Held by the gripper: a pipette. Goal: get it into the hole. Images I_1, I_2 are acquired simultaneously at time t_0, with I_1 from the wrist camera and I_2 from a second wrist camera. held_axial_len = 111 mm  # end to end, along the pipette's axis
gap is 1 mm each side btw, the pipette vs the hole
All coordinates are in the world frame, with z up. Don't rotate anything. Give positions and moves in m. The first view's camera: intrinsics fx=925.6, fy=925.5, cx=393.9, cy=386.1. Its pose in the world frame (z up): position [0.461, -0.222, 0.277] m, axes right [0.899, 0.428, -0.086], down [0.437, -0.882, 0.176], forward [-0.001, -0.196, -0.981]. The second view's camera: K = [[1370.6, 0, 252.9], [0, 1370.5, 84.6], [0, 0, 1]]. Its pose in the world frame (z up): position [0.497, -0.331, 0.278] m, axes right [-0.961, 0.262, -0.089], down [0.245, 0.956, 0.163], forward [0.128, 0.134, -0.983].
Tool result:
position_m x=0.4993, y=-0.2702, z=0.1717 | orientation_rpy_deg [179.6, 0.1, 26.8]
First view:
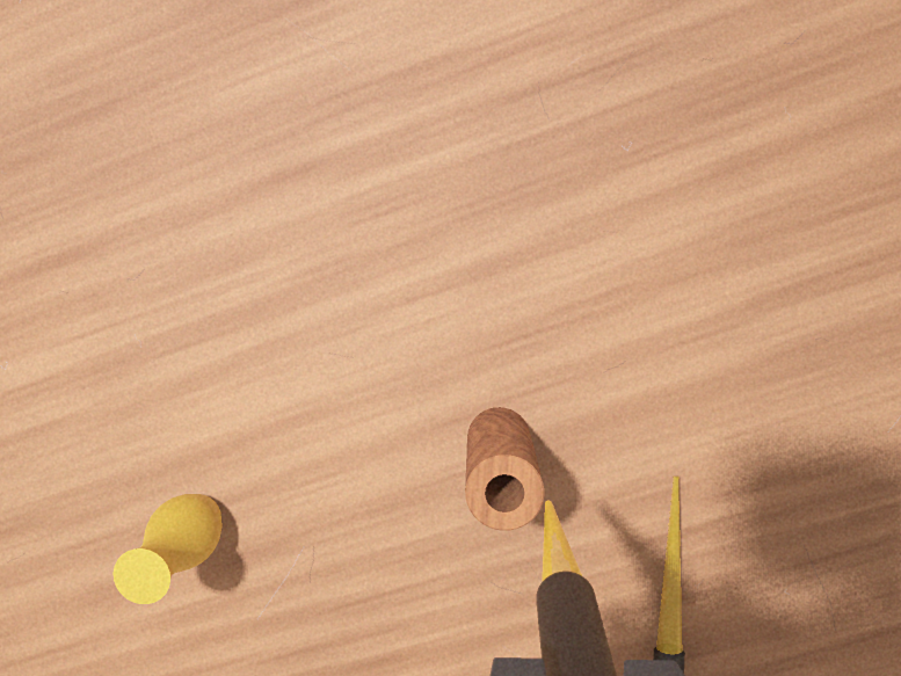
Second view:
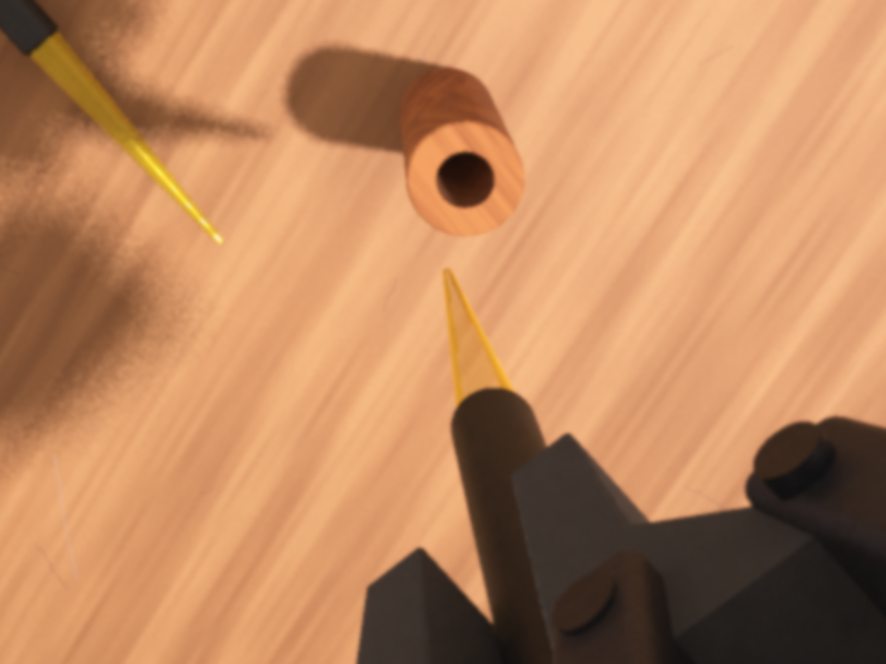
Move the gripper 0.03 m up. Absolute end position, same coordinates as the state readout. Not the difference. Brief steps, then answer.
Now at x=0.4993, y=-0.2702, z=0.1717
Move by x=0.0000, y=0.0000, z=0.0300
x: 0.4993 + 0.0000 = 0.4993
y: -0.2702 + 0.0000 = -0.2702
z: 0.1717 + 0.0300 = 0.2017
So: x=0.4993, y=-0.2702, z=0.2017

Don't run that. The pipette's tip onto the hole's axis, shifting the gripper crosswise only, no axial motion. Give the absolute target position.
x=0.4933, y=-0.2780, z=0.1717
